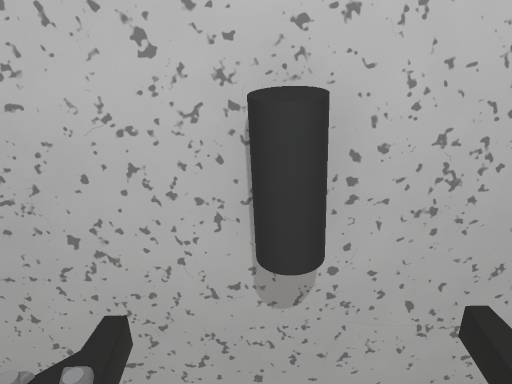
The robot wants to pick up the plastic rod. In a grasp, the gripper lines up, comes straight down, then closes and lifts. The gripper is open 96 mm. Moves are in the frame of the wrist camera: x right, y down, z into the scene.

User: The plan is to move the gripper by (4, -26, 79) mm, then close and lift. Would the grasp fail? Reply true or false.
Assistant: true
